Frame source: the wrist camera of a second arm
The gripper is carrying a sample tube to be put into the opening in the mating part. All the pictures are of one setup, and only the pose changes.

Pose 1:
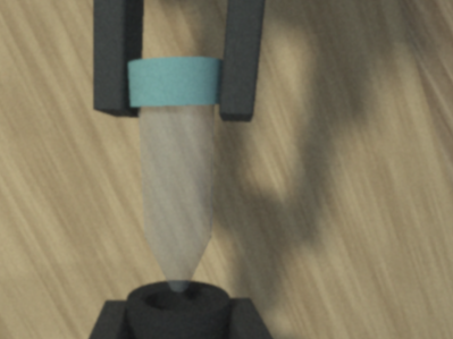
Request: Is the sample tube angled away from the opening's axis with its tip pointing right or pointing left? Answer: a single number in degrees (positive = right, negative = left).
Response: 0
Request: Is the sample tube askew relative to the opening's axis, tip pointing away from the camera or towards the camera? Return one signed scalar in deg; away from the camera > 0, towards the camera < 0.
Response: 7
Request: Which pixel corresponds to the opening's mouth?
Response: (178, 296)
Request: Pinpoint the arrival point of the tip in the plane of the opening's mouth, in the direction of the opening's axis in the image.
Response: (179, 293)
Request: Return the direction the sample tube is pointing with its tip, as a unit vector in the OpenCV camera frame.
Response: [0.02, 0.93, 0.36]

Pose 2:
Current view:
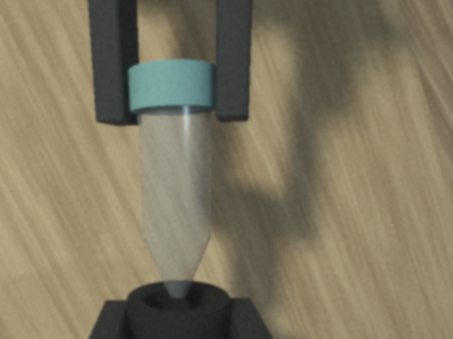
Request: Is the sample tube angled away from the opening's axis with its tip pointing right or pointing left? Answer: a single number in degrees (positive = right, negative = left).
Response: 0
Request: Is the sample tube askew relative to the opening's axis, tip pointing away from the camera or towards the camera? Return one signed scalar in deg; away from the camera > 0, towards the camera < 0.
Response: 0
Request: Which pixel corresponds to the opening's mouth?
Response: (178, 296)
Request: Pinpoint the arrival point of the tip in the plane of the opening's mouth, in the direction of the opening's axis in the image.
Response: (178, 296)
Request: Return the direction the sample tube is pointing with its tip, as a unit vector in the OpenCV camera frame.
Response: [0.03, 0.97, 0.23]

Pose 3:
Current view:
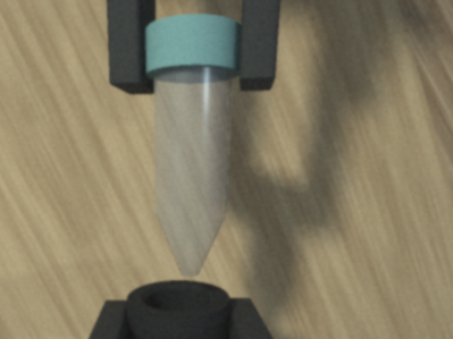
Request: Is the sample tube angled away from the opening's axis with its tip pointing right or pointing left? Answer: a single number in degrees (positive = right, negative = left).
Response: -1
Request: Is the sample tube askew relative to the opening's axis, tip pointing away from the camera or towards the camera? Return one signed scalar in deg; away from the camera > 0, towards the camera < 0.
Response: 1
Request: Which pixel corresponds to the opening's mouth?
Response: (178, 296)
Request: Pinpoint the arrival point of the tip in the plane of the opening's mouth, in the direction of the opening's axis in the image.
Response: (190, 301)
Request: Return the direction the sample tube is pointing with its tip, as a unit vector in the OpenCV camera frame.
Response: [0.00, 0.97, 0.24]

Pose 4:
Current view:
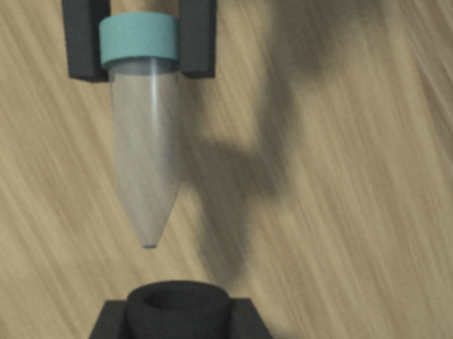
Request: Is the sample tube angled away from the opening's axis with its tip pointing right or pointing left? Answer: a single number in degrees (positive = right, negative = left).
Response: 0
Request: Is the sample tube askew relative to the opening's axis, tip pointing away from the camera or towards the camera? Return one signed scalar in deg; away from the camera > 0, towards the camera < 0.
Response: 0
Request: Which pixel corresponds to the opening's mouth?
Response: (178, 296)
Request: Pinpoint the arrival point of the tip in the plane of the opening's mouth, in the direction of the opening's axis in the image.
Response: (150, 287)
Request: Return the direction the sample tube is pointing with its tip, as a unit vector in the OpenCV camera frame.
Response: [0.02, 0.97, 0.23]

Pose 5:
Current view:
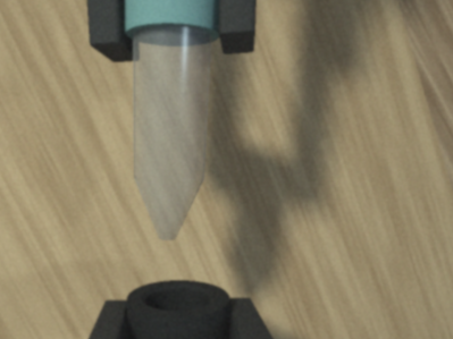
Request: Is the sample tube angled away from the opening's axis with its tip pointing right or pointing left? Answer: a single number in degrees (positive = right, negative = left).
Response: -3
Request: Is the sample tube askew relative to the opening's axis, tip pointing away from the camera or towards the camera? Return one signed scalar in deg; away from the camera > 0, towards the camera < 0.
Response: 4
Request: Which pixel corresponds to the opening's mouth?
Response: (178, 296)
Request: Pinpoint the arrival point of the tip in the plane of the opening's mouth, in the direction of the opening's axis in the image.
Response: (168, 296)
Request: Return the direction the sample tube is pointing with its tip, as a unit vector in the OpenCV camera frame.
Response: [-0.03, 0.96, 0.30]

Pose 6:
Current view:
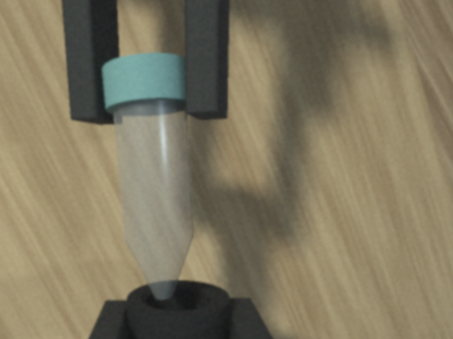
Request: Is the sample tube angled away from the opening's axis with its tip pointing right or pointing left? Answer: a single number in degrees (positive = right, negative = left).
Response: 3
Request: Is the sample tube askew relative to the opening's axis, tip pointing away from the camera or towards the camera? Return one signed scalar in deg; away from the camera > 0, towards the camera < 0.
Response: -4
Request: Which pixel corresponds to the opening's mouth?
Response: (178, 296)
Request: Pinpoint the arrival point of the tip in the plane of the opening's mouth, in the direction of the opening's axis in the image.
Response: (163, 301)
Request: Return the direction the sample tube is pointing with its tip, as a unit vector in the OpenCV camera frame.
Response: [0.07, 0.98, 0.17]

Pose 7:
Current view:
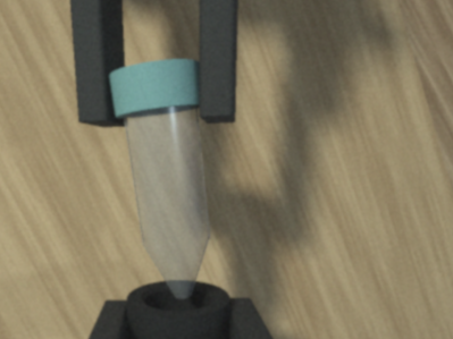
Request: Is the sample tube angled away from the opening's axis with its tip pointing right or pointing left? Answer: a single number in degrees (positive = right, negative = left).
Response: 6
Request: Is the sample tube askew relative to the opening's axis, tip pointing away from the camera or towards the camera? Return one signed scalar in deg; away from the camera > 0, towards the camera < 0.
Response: 2
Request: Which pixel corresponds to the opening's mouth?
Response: (178, 296)
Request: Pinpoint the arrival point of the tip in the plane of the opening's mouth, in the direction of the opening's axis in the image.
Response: (183, 296)
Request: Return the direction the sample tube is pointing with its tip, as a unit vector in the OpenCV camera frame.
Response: [0.13, 0.96, 0.27]
